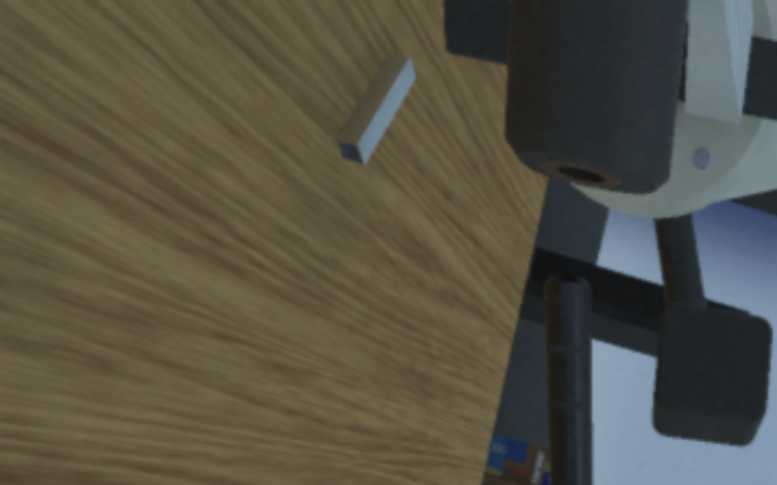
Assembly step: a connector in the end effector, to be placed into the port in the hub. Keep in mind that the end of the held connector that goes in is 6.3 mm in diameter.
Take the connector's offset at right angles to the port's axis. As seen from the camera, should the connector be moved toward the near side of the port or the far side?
far
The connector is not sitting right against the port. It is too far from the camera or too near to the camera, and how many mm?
Too near to the camera, by 4.0 mm.
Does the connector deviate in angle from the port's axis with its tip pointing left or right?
Left
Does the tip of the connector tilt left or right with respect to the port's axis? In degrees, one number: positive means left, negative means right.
+6
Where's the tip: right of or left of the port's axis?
Left
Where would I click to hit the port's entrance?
[580, 174]
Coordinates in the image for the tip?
[567, 278]
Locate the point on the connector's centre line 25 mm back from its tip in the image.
[571, 460]
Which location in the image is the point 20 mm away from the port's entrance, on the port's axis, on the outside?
[569, 326]
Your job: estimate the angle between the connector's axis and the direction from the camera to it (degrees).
83 degrees
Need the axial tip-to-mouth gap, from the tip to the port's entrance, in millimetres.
13.9 mm
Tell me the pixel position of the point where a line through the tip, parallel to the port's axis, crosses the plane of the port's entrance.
[575, 165]
